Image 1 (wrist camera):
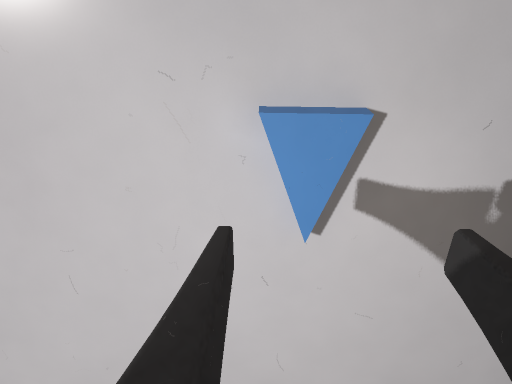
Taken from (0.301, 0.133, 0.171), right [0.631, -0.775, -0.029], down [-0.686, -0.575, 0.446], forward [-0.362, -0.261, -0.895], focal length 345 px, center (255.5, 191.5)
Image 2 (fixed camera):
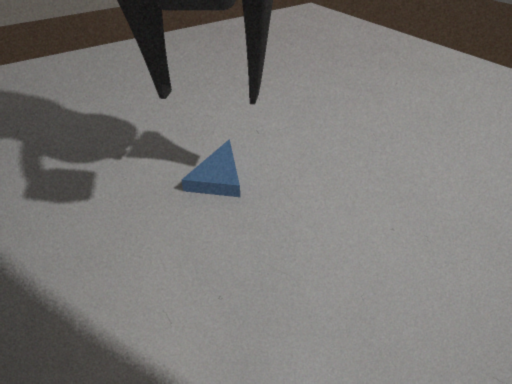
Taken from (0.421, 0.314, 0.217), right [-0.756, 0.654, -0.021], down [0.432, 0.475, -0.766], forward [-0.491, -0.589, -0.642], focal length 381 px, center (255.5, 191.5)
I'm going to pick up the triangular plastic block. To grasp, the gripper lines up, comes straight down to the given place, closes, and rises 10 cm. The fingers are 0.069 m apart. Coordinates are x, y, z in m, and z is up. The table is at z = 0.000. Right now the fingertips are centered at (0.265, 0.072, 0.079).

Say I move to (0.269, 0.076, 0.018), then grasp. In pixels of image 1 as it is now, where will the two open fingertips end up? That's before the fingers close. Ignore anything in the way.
(244, 161) and (390, 162)

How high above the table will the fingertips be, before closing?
0.018 m

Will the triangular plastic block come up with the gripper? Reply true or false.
false

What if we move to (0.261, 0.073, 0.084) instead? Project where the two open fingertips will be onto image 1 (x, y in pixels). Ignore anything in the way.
(222, 262) and (445, 266)

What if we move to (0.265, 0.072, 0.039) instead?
(241, 192) and (404, 194)

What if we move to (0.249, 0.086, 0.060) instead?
(183, 225) and (365, 227)
